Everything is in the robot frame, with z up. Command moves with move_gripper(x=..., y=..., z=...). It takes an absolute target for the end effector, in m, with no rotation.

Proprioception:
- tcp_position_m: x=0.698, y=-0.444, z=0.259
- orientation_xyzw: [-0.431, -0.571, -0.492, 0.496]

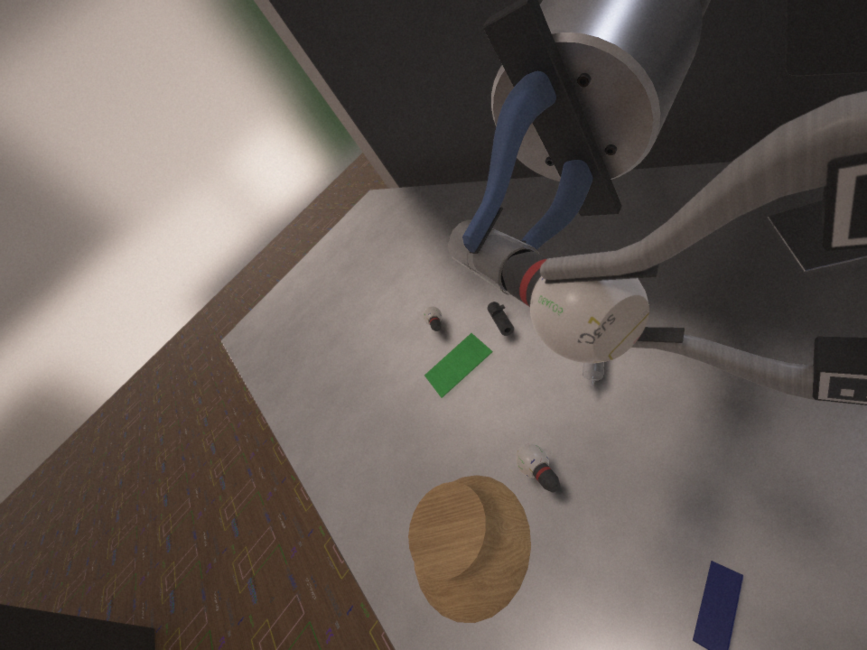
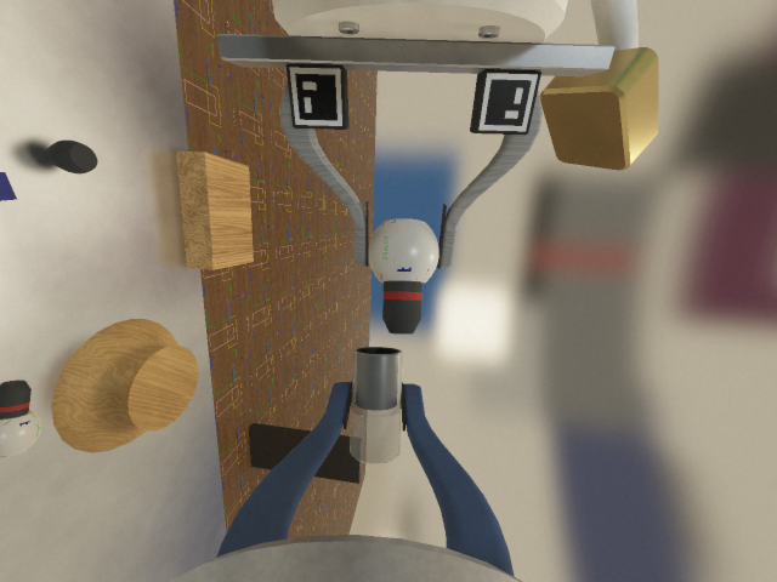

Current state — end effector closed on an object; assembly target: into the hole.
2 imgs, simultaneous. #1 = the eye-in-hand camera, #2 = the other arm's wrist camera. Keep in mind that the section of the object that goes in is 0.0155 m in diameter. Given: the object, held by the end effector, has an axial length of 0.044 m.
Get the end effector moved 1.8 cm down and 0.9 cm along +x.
move_gripper(x=0.707, y=-0.444, z=0.241)
